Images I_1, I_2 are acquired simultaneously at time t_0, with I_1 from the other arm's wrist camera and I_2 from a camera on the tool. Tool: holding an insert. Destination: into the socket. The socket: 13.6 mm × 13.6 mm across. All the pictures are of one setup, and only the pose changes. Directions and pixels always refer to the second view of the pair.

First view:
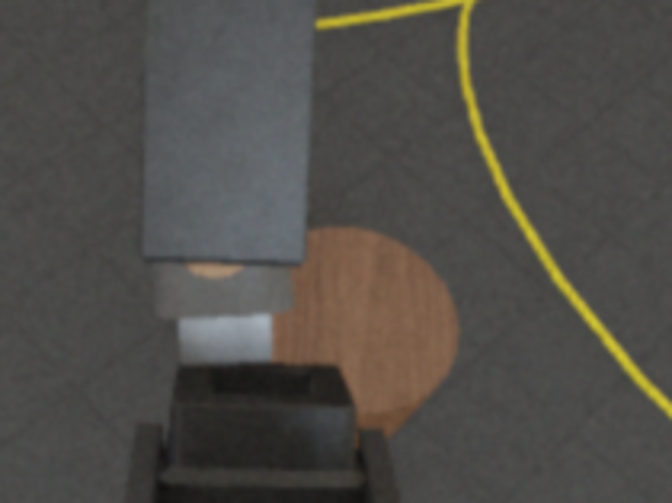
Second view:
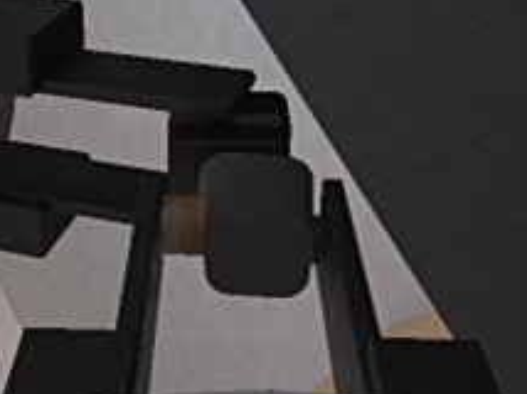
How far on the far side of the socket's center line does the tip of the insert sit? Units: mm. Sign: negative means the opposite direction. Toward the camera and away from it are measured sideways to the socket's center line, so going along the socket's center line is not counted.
-4.3
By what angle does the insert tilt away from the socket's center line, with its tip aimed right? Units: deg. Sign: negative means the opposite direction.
0
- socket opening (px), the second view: [228, 192]
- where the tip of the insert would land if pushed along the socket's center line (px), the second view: [253, 174]
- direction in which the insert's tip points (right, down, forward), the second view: [0.04, -0.31, 0.95]

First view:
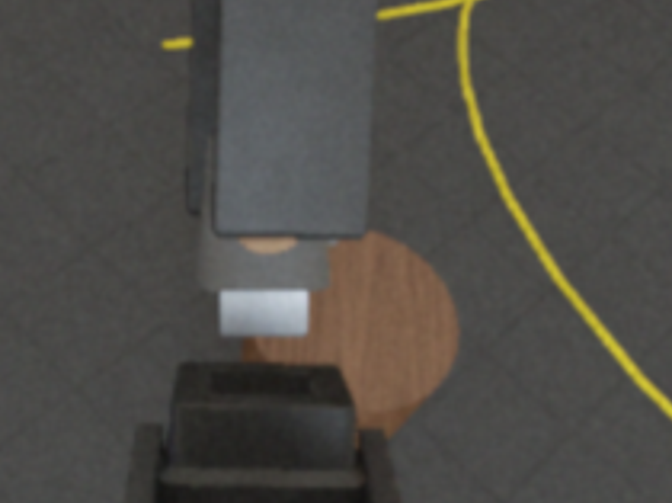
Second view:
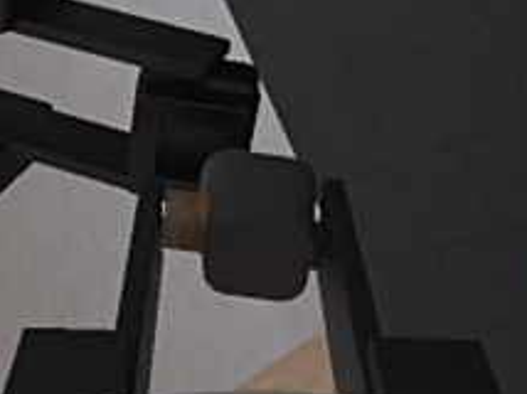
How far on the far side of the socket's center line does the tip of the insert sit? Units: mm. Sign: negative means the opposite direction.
2.2
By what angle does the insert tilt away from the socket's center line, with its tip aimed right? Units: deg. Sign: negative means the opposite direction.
1
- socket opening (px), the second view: [189, 154]
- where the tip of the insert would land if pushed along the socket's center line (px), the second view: [254, 166]
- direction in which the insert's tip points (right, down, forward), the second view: [0.05, -0.36, 0.93]

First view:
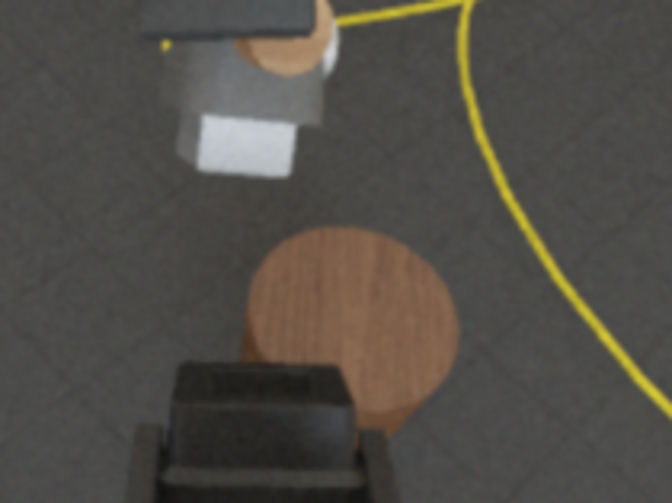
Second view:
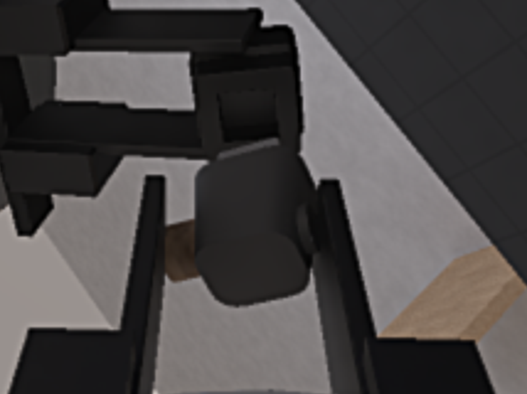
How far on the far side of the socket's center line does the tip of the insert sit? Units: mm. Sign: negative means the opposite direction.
-4.8
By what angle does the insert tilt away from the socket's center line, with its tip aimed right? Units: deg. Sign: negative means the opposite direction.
5
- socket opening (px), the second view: [248, 116]
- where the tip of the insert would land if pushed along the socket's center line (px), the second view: [253, 98]
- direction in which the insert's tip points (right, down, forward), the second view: [0.11, -0.52, 0.85]

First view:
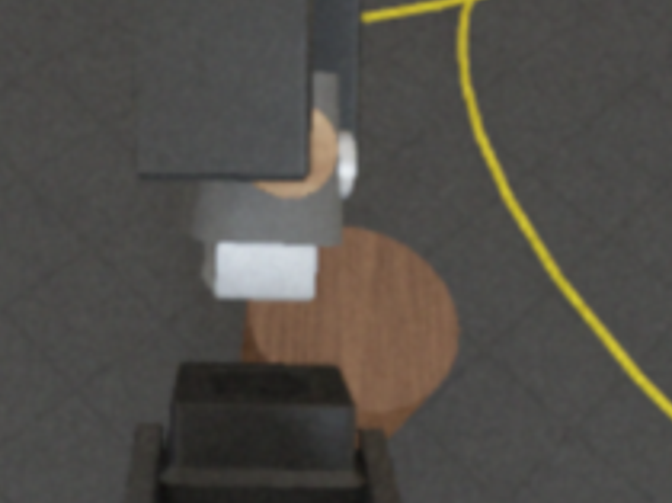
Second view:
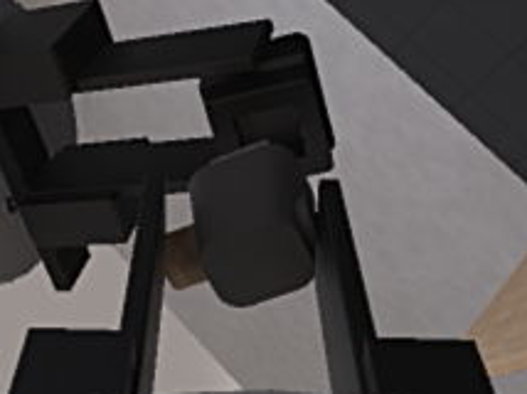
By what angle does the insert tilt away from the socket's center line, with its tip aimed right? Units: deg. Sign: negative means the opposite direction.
0
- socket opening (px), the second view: [270, 138]
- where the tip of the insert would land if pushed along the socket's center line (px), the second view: [248, 139]
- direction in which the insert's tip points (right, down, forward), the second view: [0.02, -0.44, 0.90]

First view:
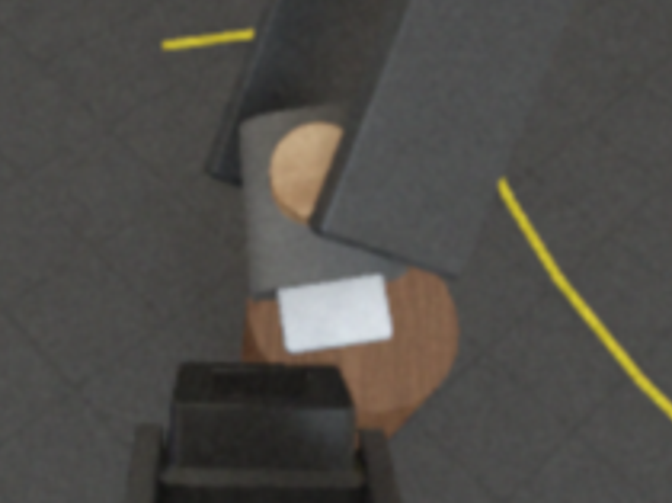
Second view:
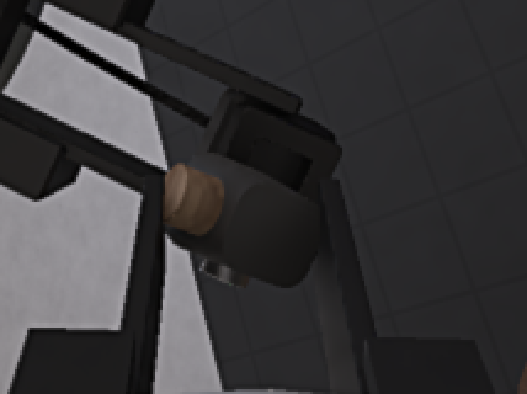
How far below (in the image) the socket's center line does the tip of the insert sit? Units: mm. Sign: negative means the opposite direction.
2.9
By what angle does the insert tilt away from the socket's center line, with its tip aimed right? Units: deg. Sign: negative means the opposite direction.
-17
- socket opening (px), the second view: [273, 177]
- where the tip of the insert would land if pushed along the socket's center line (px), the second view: [203, 192]
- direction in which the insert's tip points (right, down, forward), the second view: [-0.39, -0.03, 0.92]
